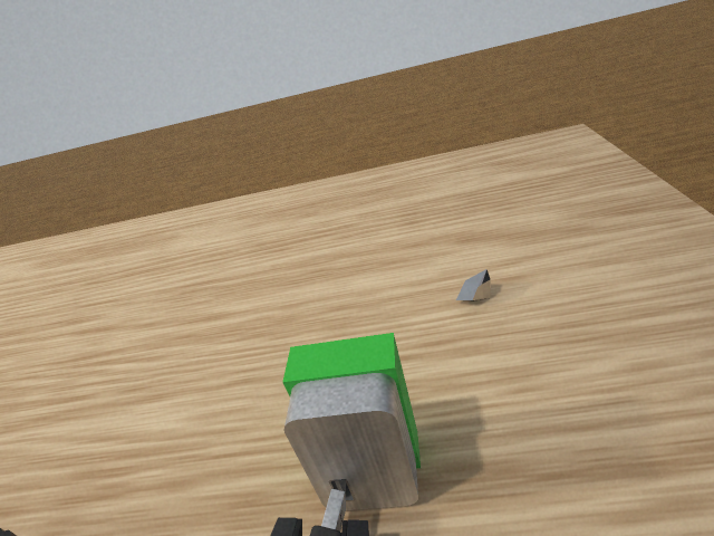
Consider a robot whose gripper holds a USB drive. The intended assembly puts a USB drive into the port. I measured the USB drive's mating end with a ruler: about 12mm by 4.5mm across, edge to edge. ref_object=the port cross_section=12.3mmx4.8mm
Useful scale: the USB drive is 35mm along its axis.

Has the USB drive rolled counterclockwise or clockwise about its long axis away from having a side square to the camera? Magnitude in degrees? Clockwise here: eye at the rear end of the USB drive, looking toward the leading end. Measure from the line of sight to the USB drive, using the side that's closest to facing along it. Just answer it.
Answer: counterclockwise, 8.7 degrees
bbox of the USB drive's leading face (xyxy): [331, 487, 346, 508]
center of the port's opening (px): [342, 490]
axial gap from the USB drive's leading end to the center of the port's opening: 2.3 mm
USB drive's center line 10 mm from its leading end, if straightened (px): [336, 531]
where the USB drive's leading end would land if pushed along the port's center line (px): [339, 491]
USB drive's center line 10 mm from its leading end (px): [330, 531]
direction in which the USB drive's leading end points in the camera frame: [0.22, -0.60, 0.77]
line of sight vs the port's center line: 62.3 degrees
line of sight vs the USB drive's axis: 66.9 degrees

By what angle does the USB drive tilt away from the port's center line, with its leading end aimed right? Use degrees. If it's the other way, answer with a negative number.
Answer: 10.8

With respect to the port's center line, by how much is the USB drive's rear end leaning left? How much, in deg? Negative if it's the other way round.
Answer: 10.8

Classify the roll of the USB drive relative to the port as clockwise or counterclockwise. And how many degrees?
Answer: clockwise, 12.5 degrees

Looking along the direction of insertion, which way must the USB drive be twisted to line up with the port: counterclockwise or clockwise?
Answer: counterclockwise
